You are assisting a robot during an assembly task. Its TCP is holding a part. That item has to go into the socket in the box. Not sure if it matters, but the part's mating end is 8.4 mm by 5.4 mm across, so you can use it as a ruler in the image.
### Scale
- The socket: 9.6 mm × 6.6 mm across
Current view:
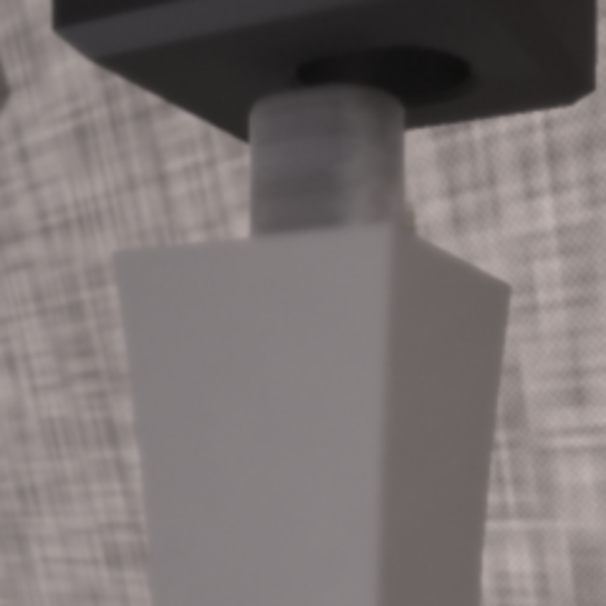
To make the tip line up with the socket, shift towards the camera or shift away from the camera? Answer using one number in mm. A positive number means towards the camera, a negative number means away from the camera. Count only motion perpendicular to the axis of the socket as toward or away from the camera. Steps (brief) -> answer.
Tip at x=327, y=108, socket at x=382, y=82
Gap along the axis ≈ 1.5 mm
Pushed straight in, it lands at x=327, y=78
Its miss has a component of 0.1 px towards the camera
Scale that way ≈ 7.8 px/mm
Offset = 0.1 / 7.8 = 0.0 mm
=> 0.0
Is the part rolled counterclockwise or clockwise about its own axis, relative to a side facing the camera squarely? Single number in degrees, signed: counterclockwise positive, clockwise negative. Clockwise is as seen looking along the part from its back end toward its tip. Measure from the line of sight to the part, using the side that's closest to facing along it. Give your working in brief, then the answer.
Across its tip, its midline runs from x=264, y=118 to x=393, y=97
Square to the camera, that would run from x=250, y=102 to x=402, y=113
So it's rolled about 32° counterclockwise
=> 32
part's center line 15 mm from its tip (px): x=326, y=395
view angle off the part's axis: 70°
